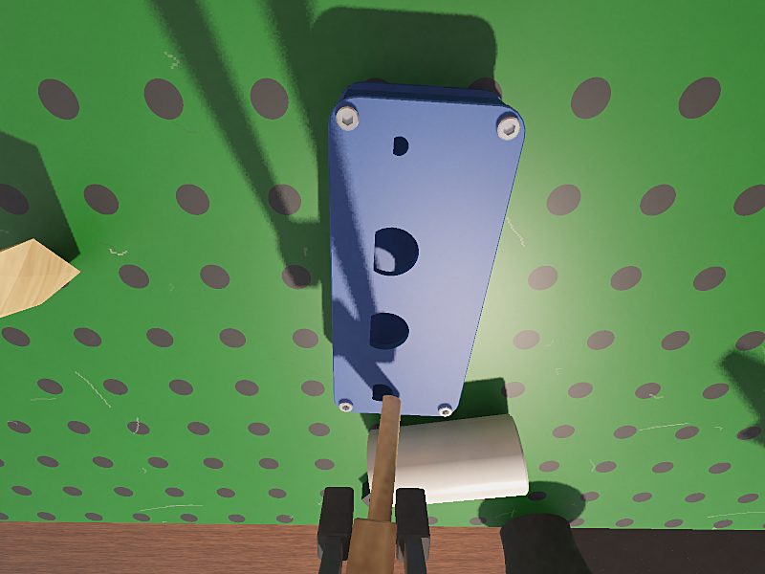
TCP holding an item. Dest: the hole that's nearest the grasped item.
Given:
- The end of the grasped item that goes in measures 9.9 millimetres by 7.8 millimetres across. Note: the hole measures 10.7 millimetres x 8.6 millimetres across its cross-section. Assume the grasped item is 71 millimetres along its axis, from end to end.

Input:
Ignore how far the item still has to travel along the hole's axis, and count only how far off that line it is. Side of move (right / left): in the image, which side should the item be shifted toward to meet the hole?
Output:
Left
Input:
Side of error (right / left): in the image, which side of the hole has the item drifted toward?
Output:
Right
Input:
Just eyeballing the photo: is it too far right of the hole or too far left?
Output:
It's too far right.
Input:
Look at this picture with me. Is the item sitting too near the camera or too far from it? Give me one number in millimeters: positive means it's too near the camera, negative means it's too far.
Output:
-3 mm
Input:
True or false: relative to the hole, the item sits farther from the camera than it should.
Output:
True
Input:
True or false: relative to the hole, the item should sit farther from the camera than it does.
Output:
False
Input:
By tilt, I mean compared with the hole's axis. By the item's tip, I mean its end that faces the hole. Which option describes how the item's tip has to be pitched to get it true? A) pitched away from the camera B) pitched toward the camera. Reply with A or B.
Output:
A
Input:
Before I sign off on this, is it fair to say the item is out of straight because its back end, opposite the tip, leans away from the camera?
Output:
Yes
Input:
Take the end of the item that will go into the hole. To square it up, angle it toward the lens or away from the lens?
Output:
Away from the lens
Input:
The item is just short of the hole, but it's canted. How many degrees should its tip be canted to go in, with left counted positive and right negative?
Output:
+6°
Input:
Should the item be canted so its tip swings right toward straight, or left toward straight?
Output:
Left
